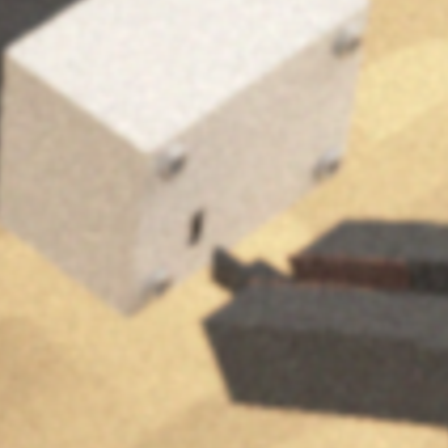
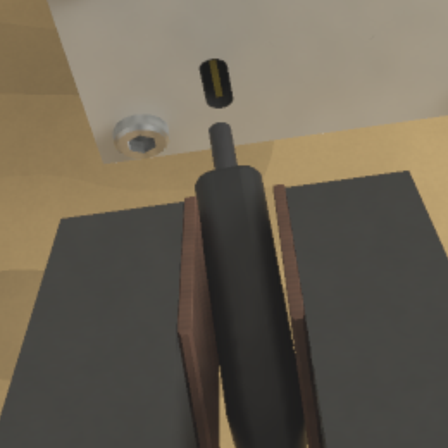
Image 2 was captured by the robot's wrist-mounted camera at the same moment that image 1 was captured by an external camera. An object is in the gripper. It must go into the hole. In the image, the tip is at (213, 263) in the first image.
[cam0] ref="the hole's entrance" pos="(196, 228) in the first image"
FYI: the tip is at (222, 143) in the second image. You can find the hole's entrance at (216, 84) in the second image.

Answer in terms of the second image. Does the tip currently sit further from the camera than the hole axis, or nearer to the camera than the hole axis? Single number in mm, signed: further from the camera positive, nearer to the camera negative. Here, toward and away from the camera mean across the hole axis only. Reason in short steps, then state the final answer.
The second image: tip at (222, 143), hole at (216, 84)
The first image: tip at (213, 263), hole at (196, 228)
Let g be the gap along the axis, d the offset away from the second image's camera, and s the offset to the right in the second image
s ≈ -0.1 mm
In the second image it looks 6.7 mm out along the axis: 0.78 g + 0.63 d = 6.7
In the first image it looks 3.0 mm across the axis (down is positive): 0.66 d - 0.75 s = 3.0
Solving: g = 5.0 mm, d = 4.4 mm
=> 4.4
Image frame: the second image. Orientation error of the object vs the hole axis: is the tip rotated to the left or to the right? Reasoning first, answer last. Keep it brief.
Tip at (222, 143)
30 mm back along its center line: (262, 388)
If it were straight, that would be at (250, 395)
The difference has a component of 13.0 px to the right
At about 10.46 px/mm, that's 13.0 / 10.46 = 1.2 mm
Its back end leans asin(1.2 / 30) = 2° that way, so its tip points to the left
=> left
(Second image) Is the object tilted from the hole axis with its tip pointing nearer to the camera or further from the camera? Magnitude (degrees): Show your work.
If it were straight, the object would be seen about 54° from end-on
It's seen about 52° from end-on
Its back end leans 54 - 52 = 2° nearer to the camera, so its tip points further from the camera
=> further, 2°
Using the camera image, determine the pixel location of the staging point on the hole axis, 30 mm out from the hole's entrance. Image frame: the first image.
(328, 323)
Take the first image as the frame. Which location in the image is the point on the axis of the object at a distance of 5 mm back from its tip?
(236, 277)
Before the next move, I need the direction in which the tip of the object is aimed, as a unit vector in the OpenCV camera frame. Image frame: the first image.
[-0.68, -0.53, 0.50]
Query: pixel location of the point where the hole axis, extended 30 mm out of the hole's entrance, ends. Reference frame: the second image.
(243, 327)
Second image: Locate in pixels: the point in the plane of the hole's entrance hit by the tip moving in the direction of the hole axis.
(218, 109)
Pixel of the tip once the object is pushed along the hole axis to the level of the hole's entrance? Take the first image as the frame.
(192, 247)
